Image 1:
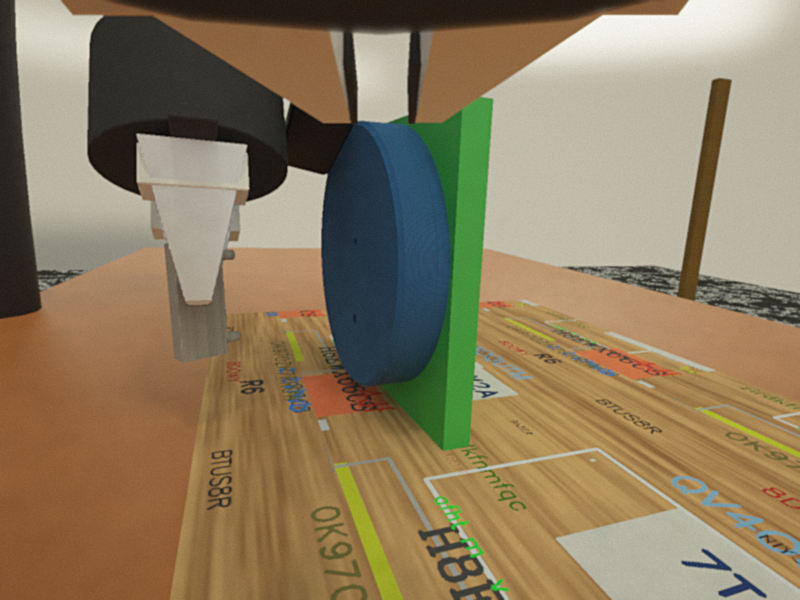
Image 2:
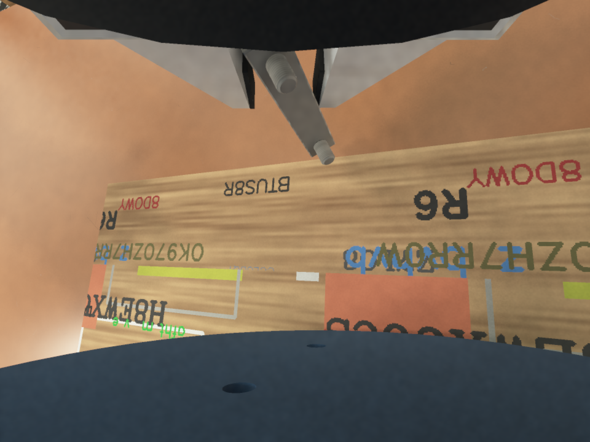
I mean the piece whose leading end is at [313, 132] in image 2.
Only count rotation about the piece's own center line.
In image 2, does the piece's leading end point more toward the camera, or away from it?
toward
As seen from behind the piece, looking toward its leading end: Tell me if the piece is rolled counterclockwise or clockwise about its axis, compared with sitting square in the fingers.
clockwise
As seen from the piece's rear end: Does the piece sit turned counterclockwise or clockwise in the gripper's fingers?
clockwise
